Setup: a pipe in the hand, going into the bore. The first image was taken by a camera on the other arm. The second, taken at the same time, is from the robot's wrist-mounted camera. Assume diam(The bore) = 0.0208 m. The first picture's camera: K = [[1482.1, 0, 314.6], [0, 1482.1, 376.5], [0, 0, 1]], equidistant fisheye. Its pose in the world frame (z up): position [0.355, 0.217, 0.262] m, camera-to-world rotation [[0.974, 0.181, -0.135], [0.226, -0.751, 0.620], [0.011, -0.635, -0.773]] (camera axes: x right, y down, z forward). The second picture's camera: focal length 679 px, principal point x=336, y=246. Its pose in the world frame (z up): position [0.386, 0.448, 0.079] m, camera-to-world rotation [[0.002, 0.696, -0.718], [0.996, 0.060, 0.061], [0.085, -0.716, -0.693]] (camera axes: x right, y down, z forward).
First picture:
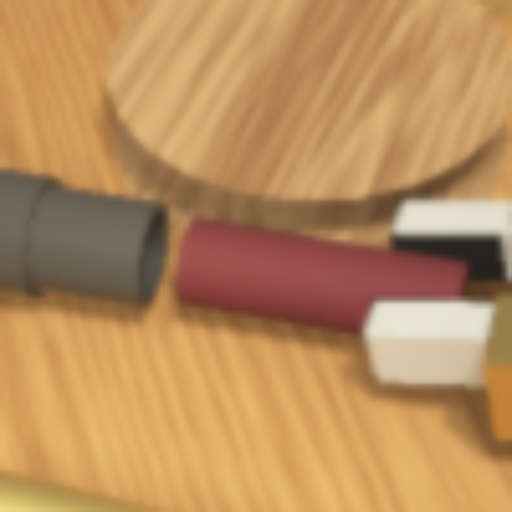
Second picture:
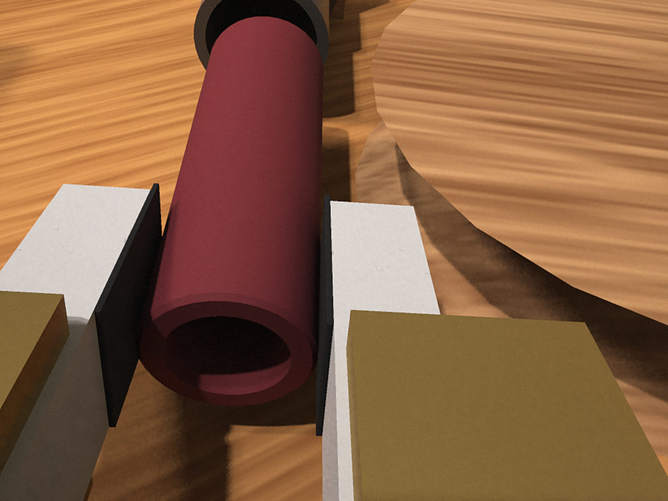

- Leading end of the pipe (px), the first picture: x=188, y=260
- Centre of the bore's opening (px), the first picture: x=154, y=255
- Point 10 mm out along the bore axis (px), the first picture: x=195, y=262
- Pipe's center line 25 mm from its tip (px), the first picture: x=293, y=278
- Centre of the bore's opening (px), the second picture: x=261, y=42
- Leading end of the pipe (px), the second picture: x=266, y=70
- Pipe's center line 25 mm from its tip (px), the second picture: x=255, y=153
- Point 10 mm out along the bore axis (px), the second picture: x=257, y=70
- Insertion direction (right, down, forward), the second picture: [0.00, -0.70, 0.72]
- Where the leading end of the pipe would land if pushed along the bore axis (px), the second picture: x=269, y=49
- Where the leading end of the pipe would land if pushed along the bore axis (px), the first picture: x=156, y=255
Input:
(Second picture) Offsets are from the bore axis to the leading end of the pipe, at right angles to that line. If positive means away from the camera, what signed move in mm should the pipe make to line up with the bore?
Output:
-1.1 mm
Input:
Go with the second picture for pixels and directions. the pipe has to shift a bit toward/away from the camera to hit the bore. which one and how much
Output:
toward, 1.1 mm
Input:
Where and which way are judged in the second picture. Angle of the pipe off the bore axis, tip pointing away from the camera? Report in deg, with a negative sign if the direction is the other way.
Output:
0
